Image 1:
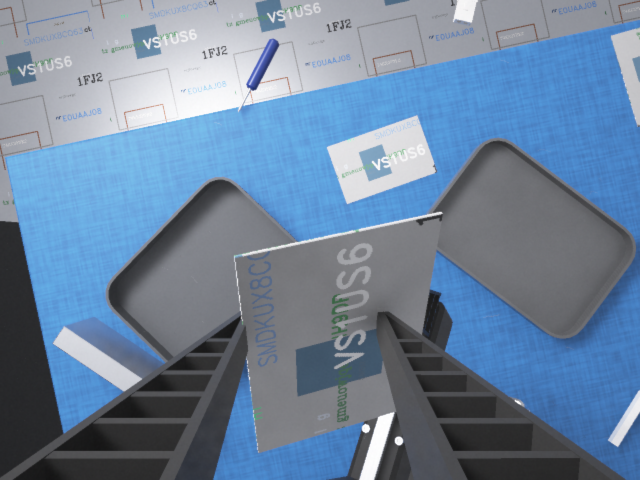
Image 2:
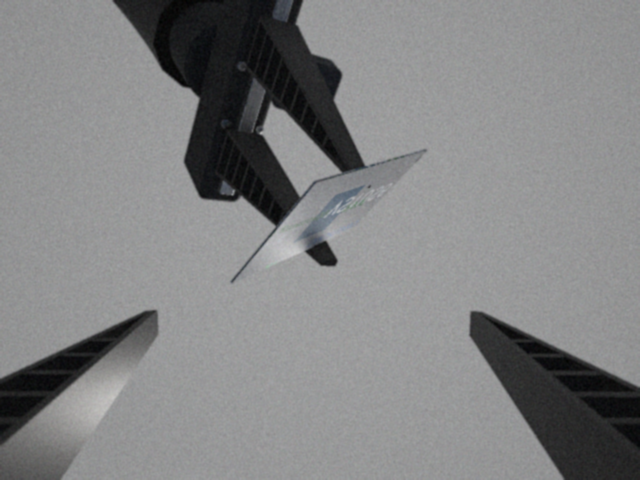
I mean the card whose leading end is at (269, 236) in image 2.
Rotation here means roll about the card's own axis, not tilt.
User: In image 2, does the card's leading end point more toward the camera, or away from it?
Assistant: toward

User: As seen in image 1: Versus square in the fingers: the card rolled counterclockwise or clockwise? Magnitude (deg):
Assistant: counterclockwise, 18°

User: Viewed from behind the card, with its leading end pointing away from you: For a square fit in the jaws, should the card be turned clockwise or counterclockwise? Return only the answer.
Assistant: clockwise

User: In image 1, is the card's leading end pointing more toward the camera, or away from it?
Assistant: away

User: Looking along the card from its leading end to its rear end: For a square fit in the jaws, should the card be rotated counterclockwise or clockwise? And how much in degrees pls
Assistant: counterclockwise, 18°

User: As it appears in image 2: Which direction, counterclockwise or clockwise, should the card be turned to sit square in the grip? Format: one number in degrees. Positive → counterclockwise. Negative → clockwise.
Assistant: 18
